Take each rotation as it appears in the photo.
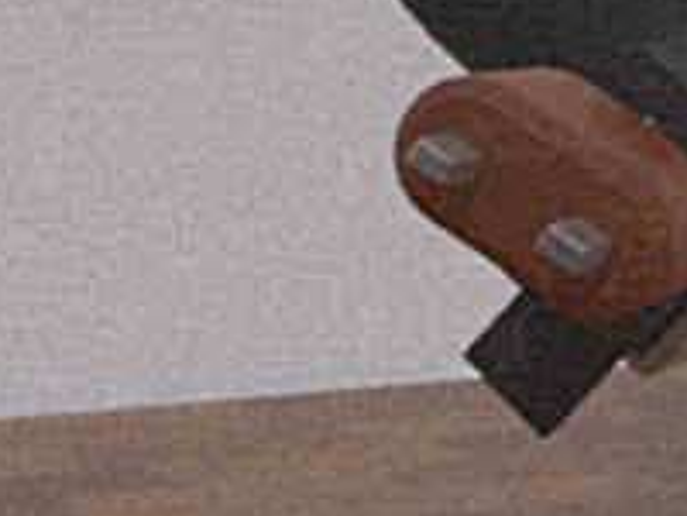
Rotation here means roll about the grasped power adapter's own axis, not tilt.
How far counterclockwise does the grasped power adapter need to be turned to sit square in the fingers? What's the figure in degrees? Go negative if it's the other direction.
-10.7
